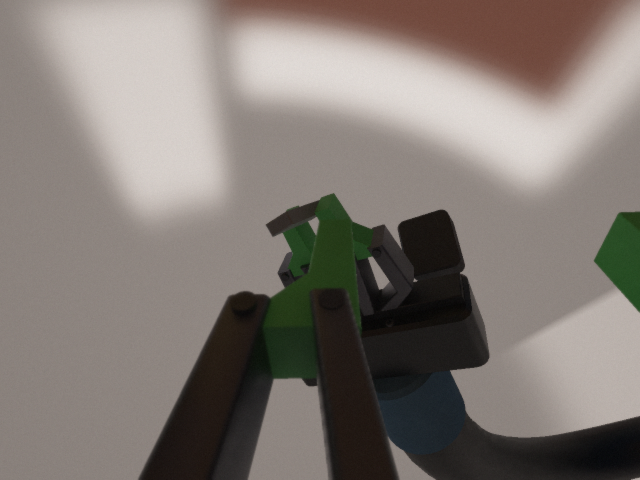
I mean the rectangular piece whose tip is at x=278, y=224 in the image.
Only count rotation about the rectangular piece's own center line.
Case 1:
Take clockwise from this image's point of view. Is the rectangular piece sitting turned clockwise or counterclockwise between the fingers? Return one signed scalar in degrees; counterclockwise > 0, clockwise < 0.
12
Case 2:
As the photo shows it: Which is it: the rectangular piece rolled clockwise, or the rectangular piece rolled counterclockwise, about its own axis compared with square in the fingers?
counterclockwise
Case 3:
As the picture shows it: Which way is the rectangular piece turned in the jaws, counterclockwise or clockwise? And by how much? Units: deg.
12 deg counterclockwise
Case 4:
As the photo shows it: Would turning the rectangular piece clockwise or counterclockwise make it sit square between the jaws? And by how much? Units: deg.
12 deg clockwise
